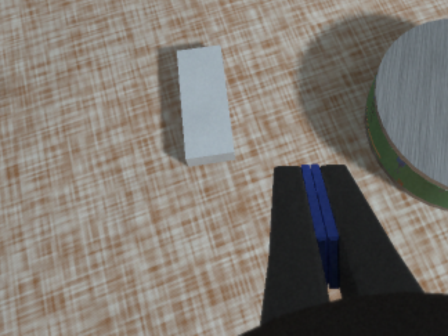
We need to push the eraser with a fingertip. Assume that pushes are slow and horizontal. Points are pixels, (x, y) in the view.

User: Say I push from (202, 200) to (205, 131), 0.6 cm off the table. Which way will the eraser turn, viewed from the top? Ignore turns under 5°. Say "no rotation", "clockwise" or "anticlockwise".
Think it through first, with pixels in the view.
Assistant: In the view, it goes mostly up.
The center of mass is at (205, 103).
The push's line passes through the center of mass.
Pushing up, through the center of mass, slides it with almost no turn.
Answer: no rotation
